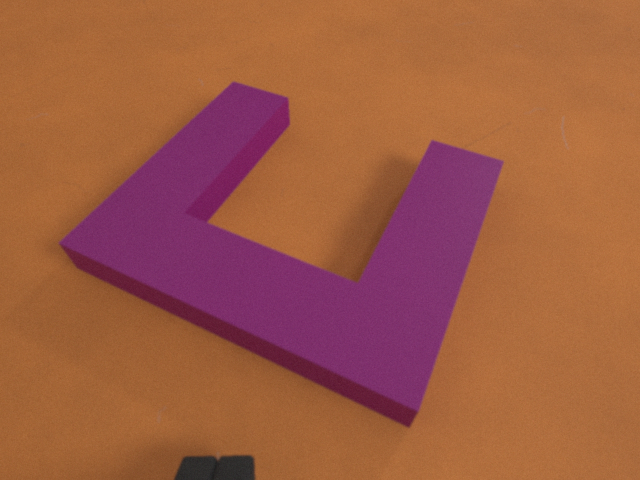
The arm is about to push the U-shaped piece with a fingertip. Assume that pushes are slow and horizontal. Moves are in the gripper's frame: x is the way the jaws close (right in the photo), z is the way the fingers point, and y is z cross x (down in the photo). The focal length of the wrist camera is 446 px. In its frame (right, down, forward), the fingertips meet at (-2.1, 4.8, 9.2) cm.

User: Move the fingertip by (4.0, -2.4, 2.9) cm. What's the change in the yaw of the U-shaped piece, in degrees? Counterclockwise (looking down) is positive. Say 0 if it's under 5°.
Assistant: 21
